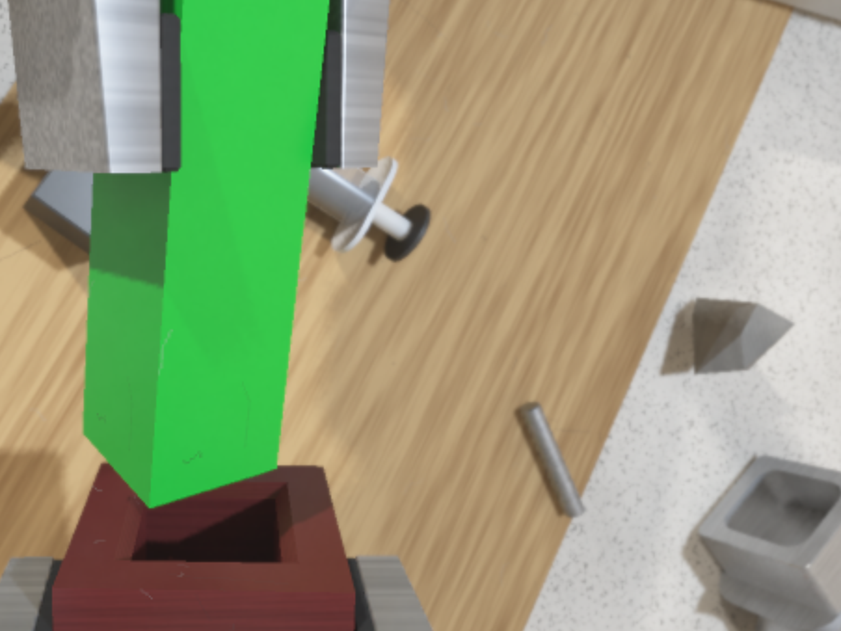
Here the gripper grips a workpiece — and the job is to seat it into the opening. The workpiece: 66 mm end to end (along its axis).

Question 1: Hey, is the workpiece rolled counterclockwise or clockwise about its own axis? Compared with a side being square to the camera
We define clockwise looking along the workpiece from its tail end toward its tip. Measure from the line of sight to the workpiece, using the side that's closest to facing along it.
Counterclockwise
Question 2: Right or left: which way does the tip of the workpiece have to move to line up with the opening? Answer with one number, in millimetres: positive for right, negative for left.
4.1
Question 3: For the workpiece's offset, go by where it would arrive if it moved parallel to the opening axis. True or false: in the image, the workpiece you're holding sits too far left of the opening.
True
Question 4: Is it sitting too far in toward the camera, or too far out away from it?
Too far in toward the camera
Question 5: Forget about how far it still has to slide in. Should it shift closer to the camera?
No
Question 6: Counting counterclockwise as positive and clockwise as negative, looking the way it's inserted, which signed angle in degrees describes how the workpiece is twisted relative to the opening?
34.8°
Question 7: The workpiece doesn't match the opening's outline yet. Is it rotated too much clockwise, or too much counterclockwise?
It's rotated too much counterclockwise.
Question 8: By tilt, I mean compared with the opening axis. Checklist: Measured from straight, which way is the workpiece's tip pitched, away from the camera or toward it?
The tip is pitched 8.2° away from the camera.
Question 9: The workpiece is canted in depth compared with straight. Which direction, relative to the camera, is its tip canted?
Away from the camera
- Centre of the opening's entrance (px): (208, 517)
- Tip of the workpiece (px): (177, 456)
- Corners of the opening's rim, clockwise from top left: (145, 485), (275, 487), (283, 555), (129, 553)
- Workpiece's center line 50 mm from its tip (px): (208, 45)
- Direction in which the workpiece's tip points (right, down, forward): [-0.08, 0.96, 0.26]
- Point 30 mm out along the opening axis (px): (211, 292)
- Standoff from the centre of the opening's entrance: 10.2 mm
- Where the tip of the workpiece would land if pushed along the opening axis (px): (176, 534)
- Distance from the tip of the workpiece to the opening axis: 6.0 mm
